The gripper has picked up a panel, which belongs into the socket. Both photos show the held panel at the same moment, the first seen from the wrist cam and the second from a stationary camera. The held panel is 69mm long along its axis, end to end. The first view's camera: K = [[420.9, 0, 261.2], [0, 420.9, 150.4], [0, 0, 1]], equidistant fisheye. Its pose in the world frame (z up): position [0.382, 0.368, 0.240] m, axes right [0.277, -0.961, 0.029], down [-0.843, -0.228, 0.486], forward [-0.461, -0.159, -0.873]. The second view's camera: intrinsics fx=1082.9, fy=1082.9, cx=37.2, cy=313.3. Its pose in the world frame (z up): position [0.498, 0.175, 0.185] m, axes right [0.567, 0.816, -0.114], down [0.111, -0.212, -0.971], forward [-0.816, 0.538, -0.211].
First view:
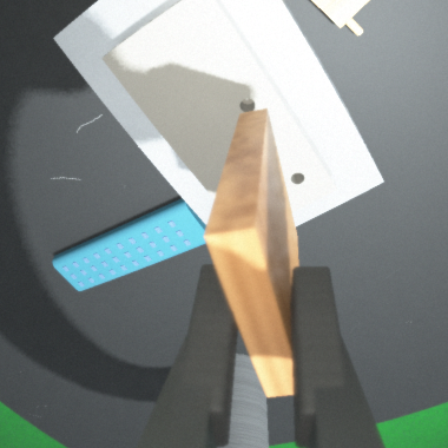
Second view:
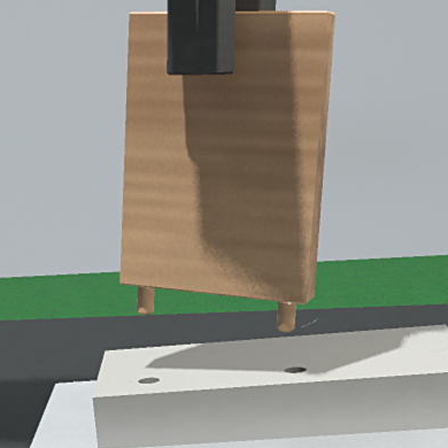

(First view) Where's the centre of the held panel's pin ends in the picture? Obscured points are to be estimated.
(271, 167)

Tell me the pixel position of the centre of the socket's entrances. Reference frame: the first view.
(274, 143)

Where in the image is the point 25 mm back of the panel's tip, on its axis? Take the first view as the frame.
(268, 207)

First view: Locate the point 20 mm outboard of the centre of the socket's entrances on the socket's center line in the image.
(277, 175)

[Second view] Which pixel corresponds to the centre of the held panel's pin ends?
(213, 321)

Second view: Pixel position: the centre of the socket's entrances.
(221, 375)

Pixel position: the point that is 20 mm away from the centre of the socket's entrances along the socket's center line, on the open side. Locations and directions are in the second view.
(214, 291)

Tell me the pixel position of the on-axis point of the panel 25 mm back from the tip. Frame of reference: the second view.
(218, 214)

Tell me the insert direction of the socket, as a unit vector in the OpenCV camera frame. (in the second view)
[0.11, 0.97, 0.21]

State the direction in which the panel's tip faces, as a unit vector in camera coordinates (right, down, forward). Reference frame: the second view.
[-0.02, 0.97, 0.22]

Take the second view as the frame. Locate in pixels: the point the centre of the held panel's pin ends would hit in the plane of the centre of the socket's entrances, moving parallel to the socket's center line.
(217, 372)

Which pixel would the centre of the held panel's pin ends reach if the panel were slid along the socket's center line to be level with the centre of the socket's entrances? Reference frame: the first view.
(269, 148)

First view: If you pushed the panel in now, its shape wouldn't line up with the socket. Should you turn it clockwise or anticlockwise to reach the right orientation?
Turn it anticlockwise.

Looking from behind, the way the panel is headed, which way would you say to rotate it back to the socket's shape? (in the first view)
Counterclockwise.

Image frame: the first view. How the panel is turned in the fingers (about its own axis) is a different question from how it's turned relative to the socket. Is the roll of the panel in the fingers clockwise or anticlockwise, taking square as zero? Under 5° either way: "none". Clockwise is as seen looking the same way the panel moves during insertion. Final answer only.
Anticlockwise

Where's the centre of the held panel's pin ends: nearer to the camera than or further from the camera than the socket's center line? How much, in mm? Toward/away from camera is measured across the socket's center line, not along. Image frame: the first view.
Further, 1.8 mm

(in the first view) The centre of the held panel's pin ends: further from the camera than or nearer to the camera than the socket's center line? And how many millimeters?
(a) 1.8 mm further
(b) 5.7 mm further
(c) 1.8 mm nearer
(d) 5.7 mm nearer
a

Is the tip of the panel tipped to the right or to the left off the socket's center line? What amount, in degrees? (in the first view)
Right, 3°

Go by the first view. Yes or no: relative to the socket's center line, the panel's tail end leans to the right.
No

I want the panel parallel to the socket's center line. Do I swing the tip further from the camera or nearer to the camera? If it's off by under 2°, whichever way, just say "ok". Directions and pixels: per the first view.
Nearer

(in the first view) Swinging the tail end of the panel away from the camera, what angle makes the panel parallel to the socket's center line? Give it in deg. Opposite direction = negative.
7

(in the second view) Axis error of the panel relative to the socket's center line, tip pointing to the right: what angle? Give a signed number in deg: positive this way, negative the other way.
-8

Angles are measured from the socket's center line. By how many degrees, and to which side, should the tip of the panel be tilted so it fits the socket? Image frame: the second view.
8° to the right

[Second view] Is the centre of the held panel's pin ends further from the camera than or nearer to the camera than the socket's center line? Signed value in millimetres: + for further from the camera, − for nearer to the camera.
2.3

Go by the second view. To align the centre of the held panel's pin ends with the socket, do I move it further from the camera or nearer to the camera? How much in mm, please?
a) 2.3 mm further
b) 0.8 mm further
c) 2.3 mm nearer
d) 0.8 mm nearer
c
